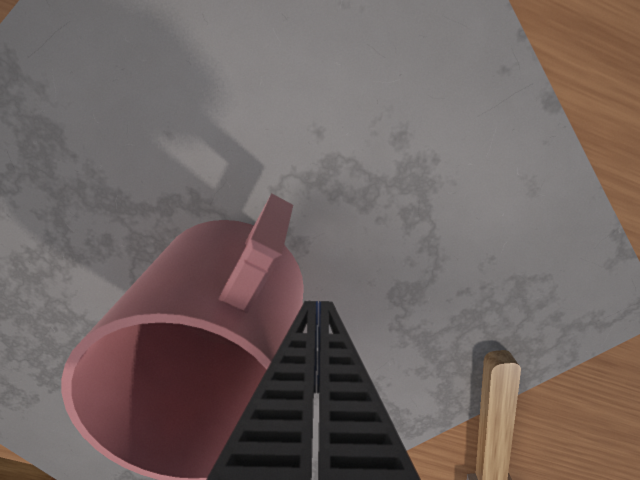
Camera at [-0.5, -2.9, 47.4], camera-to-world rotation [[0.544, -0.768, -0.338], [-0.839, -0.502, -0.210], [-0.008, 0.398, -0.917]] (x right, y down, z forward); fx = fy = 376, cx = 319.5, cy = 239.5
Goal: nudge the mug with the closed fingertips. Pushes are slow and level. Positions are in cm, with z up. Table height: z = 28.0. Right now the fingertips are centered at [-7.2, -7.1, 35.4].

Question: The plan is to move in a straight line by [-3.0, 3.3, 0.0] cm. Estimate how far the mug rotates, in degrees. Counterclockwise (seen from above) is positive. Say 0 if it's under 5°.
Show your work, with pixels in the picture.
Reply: The push goes from [318, 305] to [205, 321].
In the picture, it goes mostly left.
The center of mass is at [219, 317]. Projected to the push's height, it's at [197, 368].
The push's line passes above the center of mass.
Pushing left, above the center of mass, turns it counterclockwise.
Answer: 20

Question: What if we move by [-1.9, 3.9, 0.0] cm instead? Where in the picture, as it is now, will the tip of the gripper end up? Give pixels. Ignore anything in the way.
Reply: [202, 293]

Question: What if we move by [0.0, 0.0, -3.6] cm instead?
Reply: [319, 263]

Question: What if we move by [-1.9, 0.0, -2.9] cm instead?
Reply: [296, 300]
